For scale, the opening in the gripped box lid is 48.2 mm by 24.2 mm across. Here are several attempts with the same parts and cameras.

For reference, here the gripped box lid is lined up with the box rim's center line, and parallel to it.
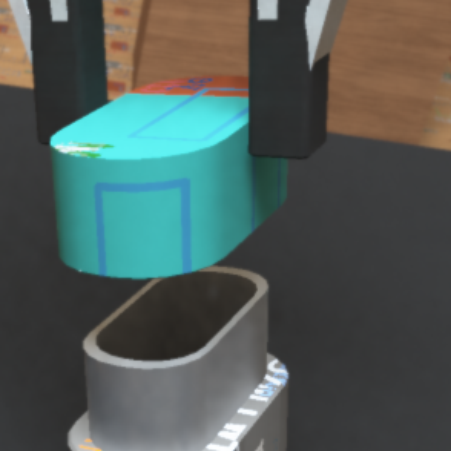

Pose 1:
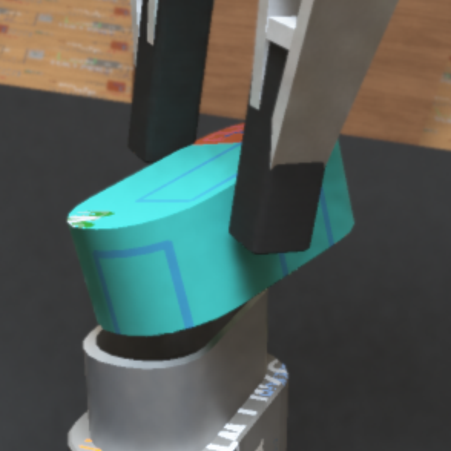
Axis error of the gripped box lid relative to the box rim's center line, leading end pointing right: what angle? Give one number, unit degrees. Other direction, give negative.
+13
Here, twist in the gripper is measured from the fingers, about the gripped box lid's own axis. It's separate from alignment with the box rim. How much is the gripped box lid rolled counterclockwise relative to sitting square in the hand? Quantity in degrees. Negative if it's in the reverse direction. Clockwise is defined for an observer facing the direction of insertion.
+25
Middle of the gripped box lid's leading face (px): (226, 270)

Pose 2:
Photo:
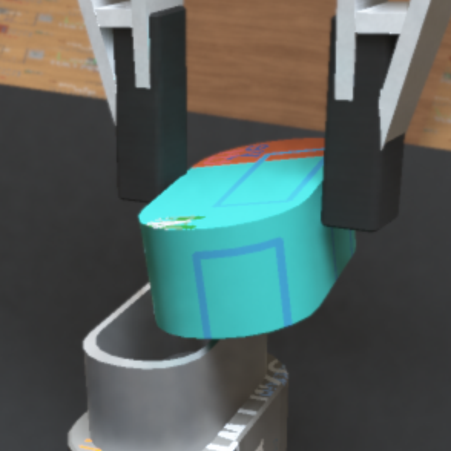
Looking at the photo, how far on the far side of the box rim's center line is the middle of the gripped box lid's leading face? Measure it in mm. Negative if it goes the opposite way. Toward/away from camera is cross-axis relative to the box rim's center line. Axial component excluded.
+7
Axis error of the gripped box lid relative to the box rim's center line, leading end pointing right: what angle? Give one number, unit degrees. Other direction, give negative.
+7
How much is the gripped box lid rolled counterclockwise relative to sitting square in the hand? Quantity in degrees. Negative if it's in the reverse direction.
+12
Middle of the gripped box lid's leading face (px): (258, 282)

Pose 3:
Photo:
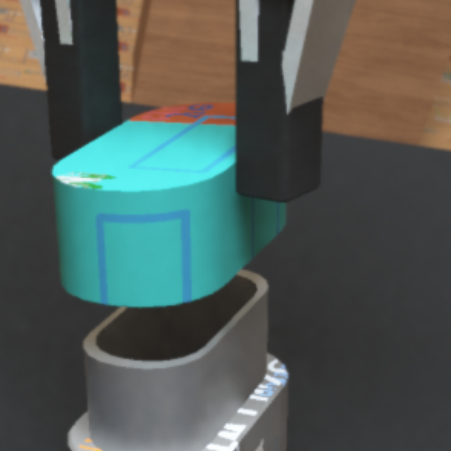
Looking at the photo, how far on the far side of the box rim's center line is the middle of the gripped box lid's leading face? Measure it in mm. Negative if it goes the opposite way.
0
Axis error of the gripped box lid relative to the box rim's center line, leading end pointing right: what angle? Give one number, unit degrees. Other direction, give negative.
0
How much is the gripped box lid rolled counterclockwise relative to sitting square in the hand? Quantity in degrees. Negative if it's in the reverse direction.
+16
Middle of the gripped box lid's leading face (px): (176, 250)

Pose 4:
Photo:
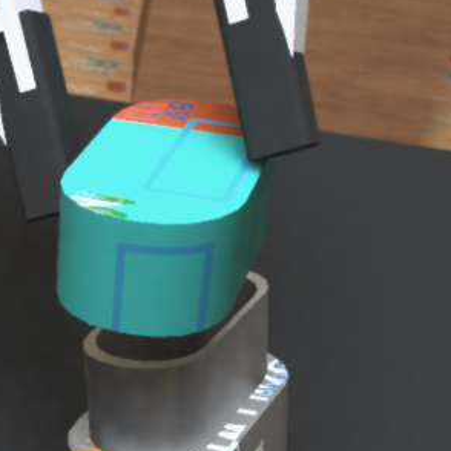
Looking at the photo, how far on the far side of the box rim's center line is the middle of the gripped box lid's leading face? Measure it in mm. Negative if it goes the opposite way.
-6
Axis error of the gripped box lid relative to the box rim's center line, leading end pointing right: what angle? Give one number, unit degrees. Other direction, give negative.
-7
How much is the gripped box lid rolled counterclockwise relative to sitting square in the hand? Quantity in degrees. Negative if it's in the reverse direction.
-4
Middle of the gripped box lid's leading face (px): (164, 261)

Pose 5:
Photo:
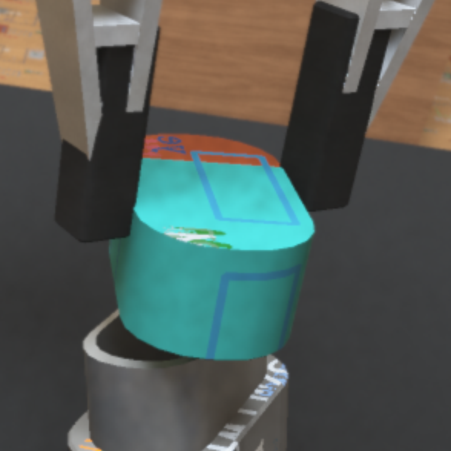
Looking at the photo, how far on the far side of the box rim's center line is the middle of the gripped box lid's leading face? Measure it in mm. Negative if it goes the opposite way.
-1
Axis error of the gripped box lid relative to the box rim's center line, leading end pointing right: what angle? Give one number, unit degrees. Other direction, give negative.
-10
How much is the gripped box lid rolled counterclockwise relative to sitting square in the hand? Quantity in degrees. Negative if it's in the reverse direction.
-26
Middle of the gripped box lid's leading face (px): (193, 288)

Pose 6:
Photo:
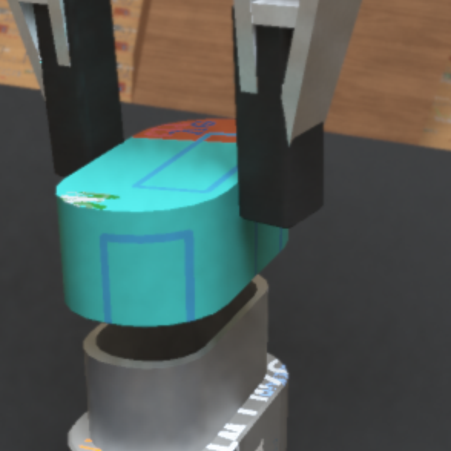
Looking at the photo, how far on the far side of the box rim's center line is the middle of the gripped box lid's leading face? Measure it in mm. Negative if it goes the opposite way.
-1
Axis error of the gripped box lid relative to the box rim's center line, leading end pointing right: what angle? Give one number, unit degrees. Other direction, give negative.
0
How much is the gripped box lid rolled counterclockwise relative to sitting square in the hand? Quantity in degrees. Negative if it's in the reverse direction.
+16
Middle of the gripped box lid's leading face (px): (179, 267)

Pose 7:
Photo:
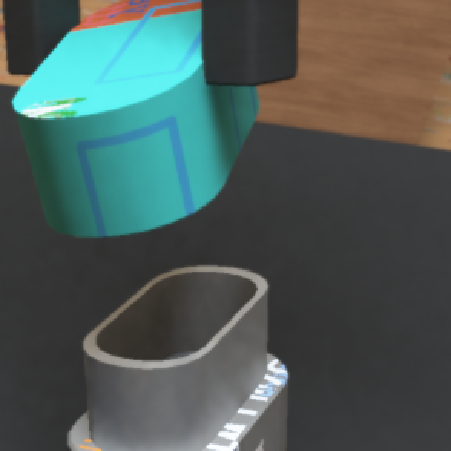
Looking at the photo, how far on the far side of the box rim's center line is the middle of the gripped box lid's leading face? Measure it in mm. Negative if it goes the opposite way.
-7
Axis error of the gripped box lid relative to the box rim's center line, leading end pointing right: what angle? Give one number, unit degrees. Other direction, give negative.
+10
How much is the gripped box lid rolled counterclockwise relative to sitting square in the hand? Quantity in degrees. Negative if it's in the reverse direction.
+29
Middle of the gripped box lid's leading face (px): (155, 159)
